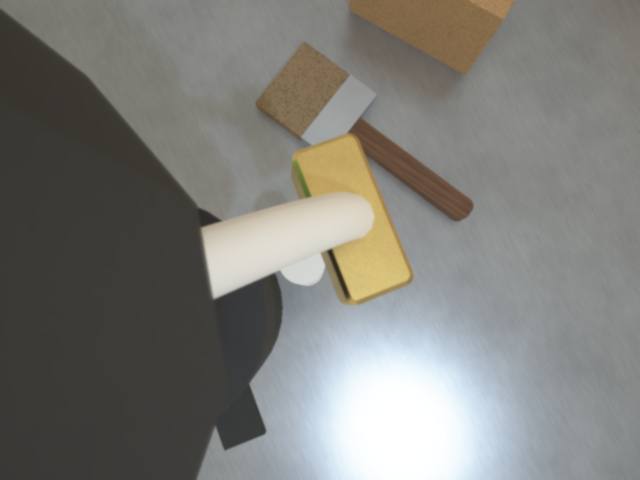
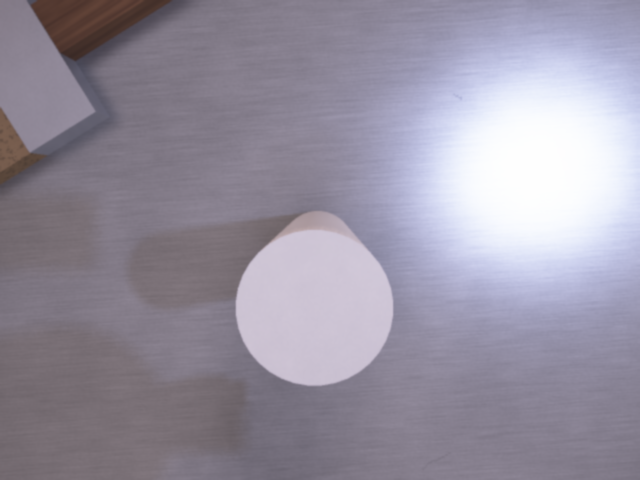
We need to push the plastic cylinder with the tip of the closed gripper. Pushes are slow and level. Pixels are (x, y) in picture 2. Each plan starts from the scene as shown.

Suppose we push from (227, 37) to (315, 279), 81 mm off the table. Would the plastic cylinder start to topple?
Yes

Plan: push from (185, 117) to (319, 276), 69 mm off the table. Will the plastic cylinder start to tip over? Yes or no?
Yes
